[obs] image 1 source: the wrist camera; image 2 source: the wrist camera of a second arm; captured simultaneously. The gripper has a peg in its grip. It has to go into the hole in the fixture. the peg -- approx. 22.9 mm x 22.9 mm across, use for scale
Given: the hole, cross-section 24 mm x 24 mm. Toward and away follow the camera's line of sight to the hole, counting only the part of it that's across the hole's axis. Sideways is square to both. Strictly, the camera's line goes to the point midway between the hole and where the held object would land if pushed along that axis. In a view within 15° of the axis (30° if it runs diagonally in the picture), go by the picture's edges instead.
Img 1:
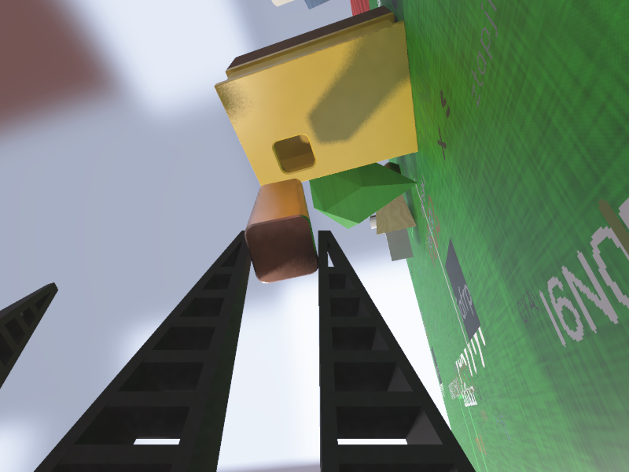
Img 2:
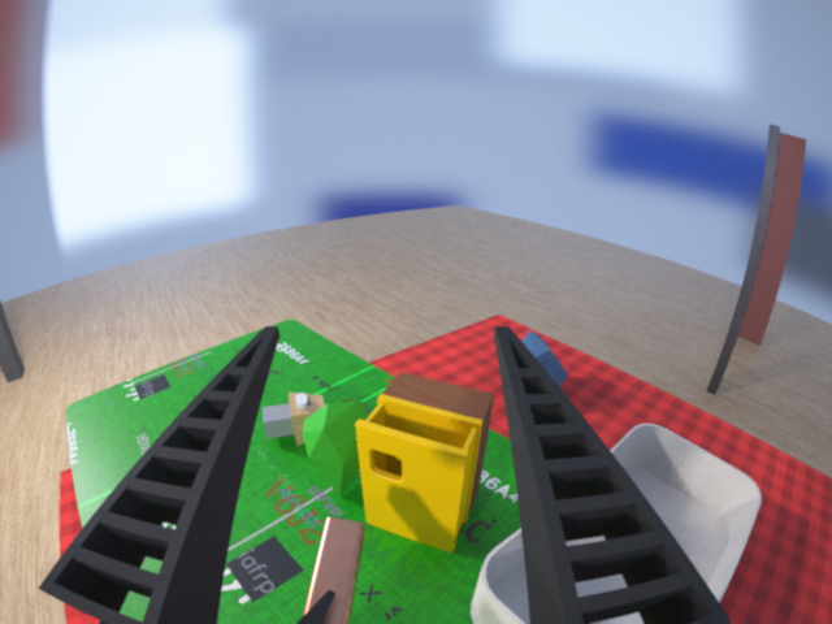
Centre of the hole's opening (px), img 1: (294, 155)
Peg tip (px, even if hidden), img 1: (283, 202)
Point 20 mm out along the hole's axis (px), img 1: (293, 169)
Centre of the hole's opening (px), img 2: (385, 466)
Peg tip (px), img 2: (346, 527)
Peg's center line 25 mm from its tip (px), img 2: (337, 565)
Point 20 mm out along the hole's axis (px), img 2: (372, 485)
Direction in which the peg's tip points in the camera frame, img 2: [0.09, -0.59, 0.80]
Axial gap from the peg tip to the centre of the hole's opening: 5.8 cm
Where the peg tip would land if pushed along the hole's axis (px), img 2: (389, 465)
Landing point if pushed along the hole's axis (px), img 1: (290, 152)
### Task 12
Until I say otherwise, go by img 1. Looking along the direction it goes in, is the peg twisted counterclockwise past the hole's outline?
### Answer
No.
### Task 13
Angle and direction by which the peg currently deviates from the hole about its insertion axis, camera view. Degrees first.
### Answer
7° clockwise
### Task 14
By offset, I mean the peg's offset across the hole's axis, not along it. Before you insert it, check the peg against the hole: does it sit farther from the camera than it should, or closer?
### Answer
Closer
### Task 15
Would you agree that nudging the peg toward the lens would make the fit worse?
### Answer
Yes
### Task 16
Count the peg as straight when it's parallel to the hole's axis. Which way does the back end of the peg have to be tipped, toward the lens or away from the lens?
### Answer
Away from the lens
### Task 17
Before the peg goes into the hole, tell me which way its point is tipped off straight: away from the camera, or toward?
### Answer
Away
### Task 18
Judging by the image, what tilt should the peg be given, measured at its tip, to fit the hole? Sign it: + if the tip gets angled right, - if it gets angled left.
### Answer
2°
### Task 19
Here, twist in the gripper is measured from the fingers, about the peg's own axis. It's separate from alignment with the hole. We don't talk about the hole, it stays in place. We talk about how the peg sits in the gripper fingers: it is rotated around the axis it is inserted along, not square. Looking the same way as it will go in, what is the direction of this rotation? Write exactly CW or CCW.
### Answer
CCW
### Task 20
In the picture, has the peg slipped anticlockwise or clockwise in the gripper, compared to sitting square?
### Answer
anticlockwise
